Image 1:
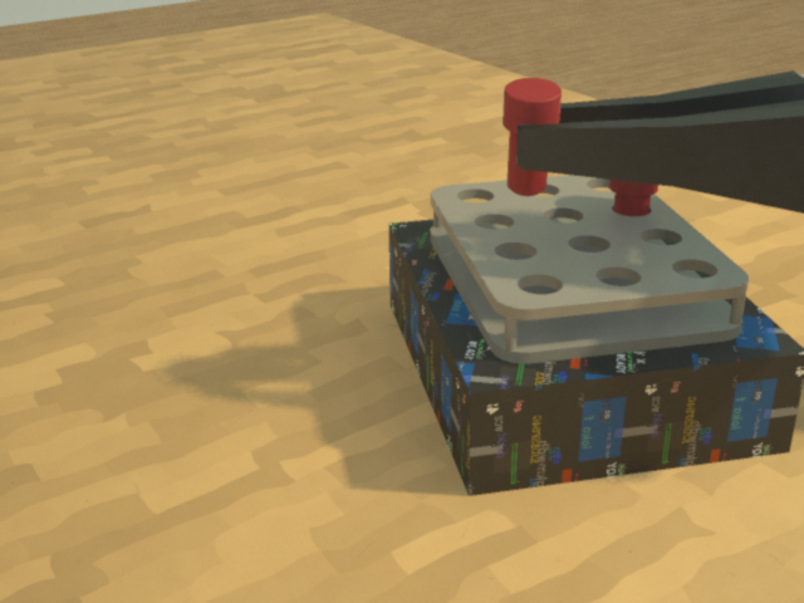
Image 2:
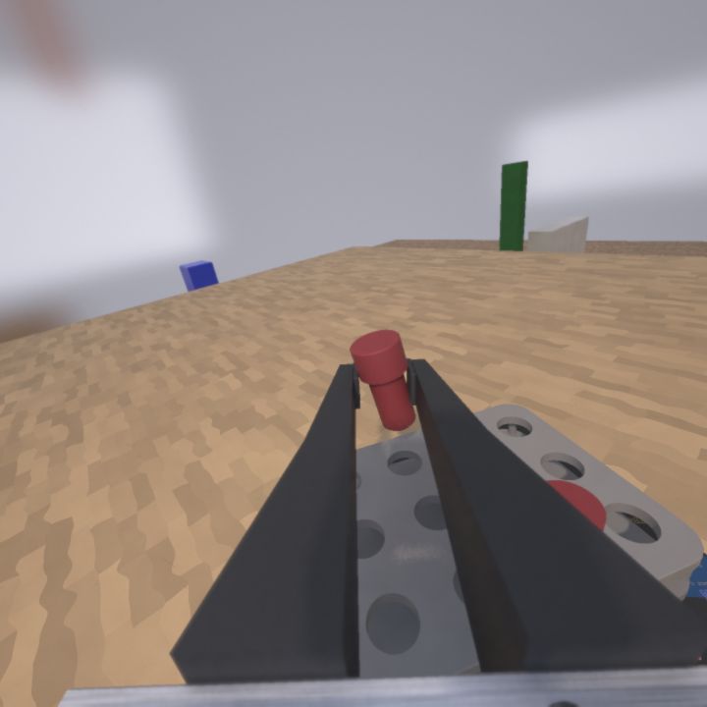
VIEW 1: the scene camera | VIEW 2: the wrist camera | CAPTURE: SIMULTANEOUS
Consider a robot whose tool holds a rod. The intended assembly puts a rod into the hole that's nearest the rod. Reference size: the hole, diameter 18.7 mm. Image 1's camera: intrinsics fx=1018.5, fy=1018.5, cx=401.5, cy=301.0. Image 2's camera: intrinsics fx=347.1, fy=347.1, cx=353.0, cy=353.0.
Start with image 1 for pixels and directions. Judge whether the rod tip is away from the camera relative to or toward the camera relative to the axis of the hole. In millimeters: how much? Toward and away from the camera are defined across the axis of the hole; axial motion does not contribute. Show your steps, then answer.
Image 1: lower end at (526, 188), hole at (515, 250)
Image 2: lower end at (399, 422), hole at (404, 462)
Let g be the gap along the axis, d the offset away from image 1's camera, and s the offset to the right in image 1
s ≈ 3.4 mm
In image 1 it looks 26.5 mm out along the axis: 0.91 g + 0.41 d = 26.5
In image 2 it looks -0.1 mm across the axis (right is positive): 1.0 d + 0.02 s = -0.1
Solving: g = 29.2 mm, d = -0.2 mm
Final answer: Toward, 0.2 mm

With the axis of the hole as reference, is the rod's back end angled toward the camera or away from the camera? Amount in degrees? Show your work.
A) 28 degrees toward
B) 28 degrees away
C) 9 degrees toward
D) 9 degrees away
If it were straight, the rod would be seen about 69° from end-on
It's seen about 60° from end-on
Its back end leans 69 - 60 = 9° toward the camera, so its lower end points away from the camera
Final answer: C

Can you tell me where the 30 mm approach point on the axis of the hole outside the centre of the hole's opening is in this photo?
(518, 186)

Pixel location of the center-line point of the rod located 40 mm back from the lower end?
(532, 102)

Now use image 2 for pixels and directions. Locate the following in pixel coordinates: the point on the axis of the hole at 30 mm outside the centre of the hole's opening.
(399, 416)

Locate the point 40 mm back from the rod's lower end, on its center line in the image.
(377, 352)

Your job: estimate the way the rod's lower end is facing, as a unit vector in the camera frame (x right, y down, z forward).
[0.30, 0.86, 0.42]

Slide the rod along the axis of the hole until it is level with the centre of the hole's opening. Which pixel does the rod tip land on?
(404, 467)

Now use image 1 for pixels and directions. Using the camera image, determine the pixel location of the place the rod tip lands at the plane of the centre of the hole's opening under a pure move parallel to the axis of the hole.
(523, 251)
